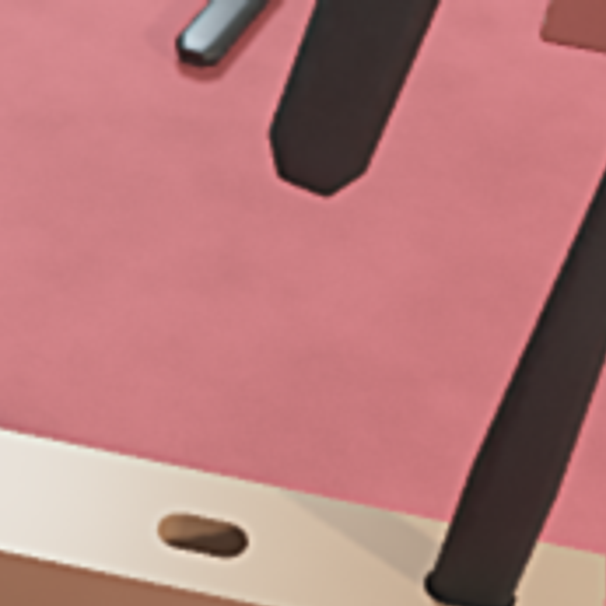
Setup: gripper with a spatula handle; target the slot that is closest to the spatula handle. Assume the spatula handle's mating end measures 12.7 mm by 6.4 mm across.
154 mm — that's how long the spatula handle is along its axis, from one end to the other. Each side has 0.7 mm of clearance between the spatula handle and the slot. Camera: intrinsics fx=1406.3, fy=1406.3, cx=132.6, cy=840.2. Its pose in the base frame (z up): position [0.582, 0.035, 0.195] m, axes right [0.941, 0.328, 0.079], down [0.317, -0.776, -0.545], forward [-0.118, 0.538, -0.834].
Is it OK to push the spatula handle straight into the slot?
No. Tilt the spatula handle's back end 11 degrees to the left and 5 degrees toward the viewer, pivoting on its leading end. Move the spatula handle 5.1 mm to the left and 3.8 mm toward the viewer. Then guide it straight in.

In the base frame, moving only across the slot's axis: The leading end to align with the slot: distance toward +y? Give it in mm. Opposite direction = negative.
-4.6

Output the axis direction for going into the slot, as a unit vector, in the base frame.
[0.00, 0.00, -1.00]

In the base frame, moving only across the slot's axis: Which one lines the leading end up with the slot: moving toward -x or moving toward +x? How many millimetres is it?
4.4 mm -x

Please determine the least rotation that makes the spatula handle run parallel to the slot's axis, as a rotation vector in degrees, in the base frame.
[7, -10, 0]

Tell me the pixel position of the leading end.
[305, 182]

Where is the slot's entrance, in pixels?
[202, 535]

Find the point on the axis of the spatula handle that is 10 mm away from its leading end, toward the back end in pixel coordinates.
[337, 100]

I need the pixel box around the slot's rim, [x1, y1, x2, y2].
[156, 512, 248, 558]

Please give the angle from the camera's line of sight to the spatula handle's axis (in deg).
65

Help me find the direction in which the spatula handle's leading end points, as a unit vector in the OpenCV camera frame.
[-0.28, 0.57, 0.77]

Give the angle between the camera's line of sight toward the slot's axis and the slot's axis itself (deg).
46

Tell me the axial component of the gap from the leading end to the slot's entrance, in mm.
55.8

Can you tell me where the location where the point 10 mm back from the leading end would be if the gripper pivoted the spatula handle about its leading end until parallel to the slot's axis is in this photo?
[320, 100]

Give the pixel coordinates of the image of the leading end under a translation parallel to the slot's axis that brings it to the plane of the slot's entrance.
[238, 523]
